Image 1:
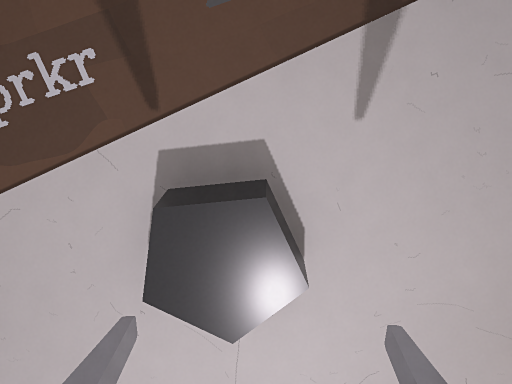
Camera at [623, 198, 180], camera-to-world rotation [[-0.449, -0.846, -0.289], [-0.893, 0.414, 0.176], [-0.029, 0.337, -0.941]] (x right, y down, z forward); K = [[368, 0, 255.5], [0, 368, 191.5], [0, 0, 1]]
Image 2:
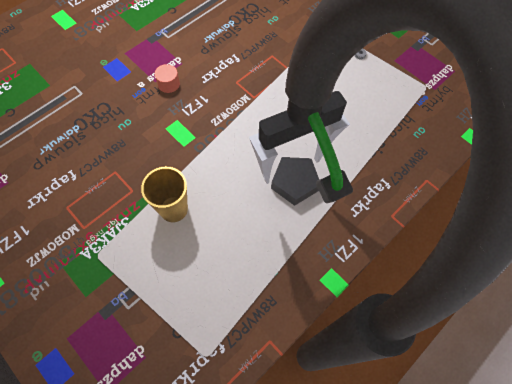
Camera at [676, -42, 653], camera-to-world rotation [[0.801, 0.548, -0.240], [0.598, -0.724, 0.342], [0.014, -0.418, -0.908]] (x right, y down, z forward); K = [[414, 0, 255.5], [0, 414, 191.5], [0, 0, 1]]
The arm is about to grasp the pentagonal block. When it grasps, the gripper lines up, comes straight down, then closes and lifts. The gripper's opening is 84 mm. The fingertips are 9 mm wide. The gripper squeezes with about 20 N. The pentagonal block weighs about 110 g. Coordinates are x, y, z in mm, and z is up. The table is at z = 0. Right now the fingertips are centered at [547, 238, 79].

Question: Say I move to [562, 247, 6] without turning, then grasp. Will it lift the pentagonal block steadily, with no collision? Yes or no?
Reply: Yes
